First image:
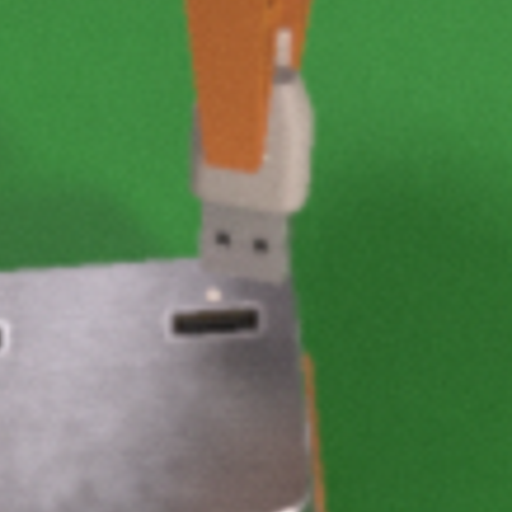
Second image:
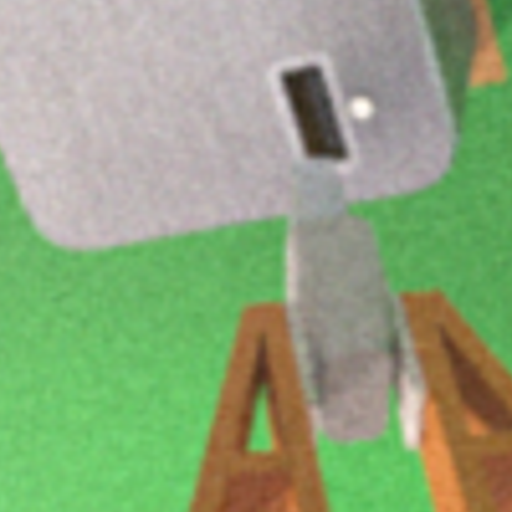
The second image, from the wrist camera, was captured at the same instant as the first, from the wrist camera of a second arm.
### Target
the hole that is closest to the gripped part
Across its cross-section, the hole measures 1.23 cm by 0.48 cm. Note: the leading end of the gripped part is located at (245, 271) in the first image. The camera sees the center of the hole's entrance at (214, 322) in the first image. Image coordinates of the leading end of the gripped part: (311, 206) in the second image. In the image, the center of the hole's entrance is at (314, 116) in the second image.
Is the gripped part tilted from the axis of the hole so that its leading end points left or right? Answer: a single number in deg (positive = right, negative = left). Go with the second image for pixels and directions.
-17

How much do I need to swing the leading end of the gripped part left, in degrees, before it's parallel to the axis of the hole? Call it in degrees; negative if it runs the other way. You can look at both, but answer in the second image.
-17

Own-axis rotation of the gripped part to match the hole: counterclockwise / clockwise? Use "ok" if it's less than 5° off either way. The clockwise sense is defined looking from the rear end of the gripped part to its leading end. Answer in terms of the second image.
counterclockwise

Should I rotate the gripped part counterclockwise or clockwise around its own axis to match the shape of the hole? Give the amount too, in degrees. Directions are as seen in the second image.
counterclockwise, 18°

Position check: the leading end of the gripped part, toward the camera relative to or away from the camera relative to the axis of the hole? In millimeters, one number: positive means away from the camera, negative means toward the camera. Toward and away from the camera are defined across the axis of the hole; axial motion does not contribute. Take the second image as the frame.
4.4

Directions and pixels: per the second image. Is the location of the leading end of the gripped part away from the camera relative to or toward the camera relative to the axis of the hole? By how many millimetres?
away, 4.4 mm
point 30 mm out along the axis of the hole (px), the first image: (196, 164)
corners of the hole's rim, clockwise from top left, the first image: (170, 313), (256, 306), (258, 330), (171, 337)
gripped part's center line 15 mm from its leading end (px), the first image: (249, 174)
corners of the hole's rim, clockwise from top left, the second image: (276, 71), (320, 62), (351, 160), (309, 168)
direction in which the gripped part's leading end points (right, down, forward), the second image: [-0.04, -0.69, 0.73]
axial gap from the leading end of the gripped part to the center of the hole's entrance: 9.9 mm
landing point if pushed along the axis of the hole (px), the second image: (325, 155)
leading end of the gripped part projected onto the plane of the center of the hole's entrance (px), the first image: (249, 320)

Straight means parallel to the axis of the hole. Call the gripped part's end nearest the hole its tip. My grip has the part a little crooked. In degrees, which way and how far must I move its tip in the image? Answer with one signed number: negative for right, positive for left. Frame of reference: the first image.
-7°

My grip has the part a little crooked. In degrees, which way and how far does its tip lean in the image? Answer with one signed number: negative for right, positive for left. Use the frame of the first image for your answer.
7°
